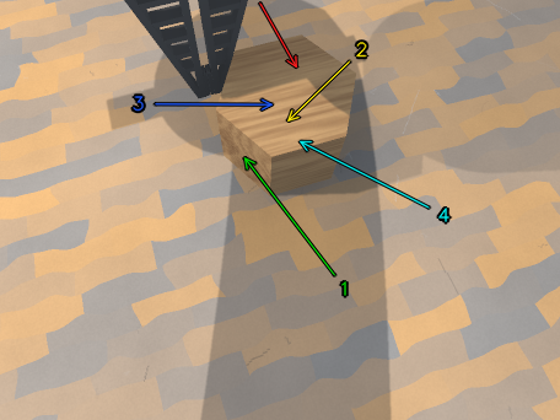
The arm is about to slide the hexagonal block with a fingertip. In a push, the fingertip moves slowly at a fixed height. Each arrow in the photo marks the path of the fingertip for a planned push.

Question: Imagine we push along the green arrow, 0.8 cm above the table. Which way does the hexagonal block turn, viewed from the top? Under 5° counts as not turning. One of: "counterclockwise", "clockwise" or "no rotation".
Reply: clockwise

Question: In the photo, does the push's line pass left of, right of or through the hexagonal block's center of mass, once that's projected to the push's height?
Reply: Left of it

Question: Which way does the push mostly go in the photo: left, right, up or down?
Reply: up
